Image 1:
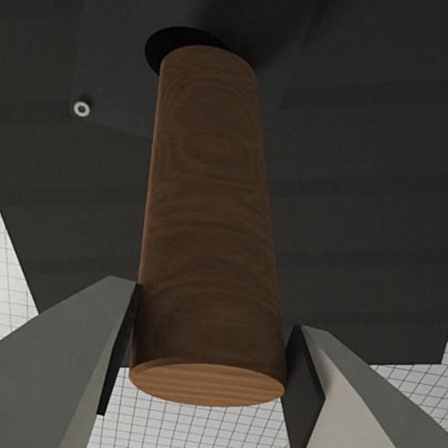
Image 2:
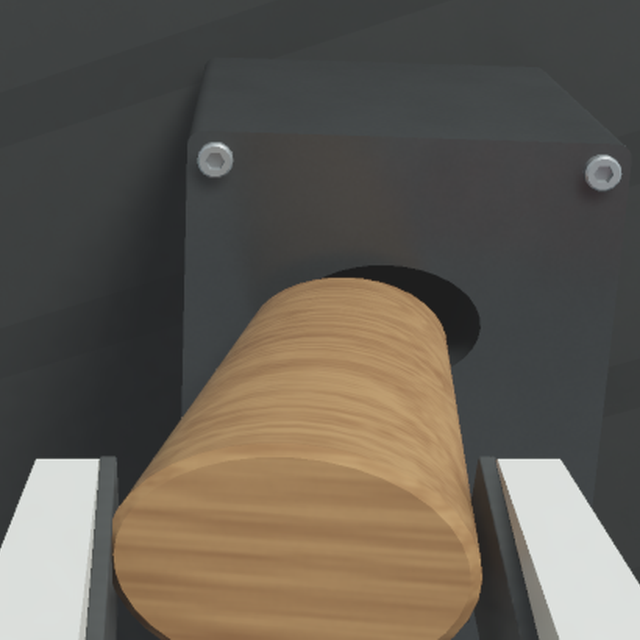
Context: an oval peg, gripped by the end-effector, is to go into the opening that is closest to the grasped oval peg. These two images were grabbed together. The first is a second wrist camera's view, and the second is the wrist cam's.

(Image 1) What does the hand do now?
Tilt the oval peg's tail end 5.7° left and 11.9° to the near side, pivoting on its leading end. Shift the oval peg 8 mm left and 1 mm to the near side. Then push it straight in.
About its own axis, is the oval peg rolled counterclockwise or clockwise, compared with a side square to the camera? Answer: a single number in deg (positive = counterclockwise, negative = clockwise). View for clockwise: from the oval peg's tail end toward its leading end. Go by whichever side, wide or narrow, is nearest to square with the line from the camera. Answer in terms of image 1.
-14.4
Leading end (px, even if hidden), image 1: [209, 74]
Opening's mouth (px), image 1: [191, 60]
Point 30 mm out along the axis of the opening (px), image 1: [184, 87]
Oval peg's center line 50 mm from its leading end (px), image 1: [209, 159]
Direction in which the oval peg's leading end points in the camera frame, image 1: [-0.01, -0.76, 0.64]
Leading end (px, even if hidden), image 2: [346, 339]
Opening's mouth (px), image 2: [383, 324]
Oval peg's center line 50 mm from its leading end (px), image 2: [332, 395]
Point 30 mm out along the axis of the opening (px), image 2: [398, 385]
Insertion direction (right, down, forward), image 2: [0.05, -0.27, 0.96]
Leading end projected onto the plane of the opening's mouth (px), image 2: [343, 322]
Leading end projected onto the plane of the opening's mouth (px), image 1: [210, 66]
